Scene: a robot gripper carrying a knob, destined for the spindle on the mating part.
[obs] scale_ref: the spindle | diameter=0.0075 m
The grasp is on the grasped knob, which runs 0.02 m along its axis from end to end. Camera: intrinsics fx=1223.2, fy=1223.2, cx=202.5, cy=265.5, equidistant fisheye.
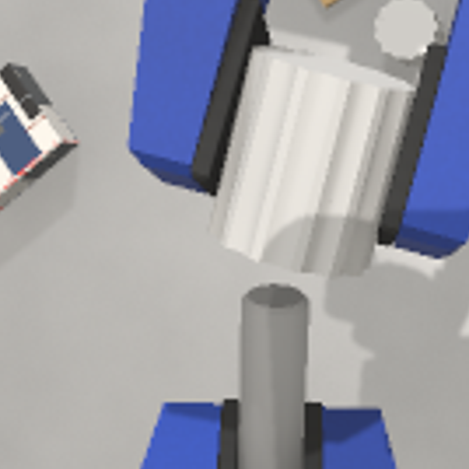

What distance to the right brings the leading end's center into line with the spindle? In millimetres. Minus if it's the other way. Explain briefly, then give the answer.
Leading end at (288, 247), spindle at (275, 295)
Gap along the axis ≈ 5.8 mm
Pushed straight on, it lands at (286, 296)
Its miss has a component of 11.4 px to the right
Scale that way ≈ 9.27 px/mm
Offset = 11.4 / 9.27 = 1.2 mm
Answer: -1.2

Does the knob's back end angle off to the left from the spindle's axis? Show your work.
Leading end at (288, 247)
10 mm back along its center line: (312, 157)
If it were straight, that would be at (291, 157)
The difference has a component of 20.9 px to the right
At about 9.65 px/mm, that's 20.9 / 9.65 = 2.2 mm
Its back end leans asin(2.2 / 10) = 13° that way, so its leading end points to the left
Answer: no

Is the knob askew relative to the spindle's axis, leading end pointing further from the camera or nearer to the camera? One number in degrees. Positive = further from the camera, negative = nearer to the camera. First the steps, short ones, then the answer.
If it were straight, the knob would be seen about 68° from end-on
It's seen about 75° from end-on
Its back end leans 75 - 68 = 7° further from the camera, so its leading end points nearer to the camera
Answer: -7
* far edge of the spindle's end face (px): (276, 284)
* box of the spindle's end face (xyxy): [247, 284, 304, 307]
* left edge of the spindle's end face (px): (246, 294)
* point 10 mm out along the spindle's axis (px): (278, 208)
